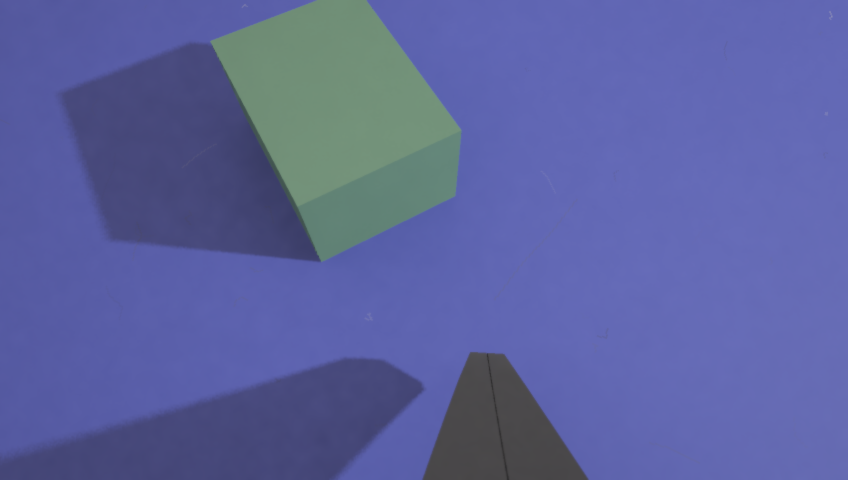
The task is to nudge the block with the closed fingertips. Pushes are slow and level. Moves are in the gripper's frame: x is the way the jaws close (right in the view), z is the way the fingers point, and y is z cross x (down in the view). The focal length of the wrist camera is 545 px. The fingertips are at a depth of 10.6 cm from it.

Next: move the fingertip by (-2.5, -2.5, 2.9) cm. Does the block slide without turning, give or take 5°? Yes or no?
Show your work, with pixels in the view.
The push goes from (485, 366) to (377, 189).
In the view, it goes mostly up.
The center of mass is at (338, 122). Projected to the push's height, it's at (340, 129).
The push's line passes through the center of mass.
Pushing up, through the center of mass, slides it with almost no turn.
Answer: Yes

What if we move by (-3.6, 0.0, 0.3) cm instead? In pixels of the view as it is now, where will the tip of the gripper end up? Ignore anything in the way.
(307, 345)

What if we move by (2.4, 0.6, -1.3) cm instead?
(621, 447)

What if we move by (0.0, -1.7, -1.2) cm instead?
(497, 327)
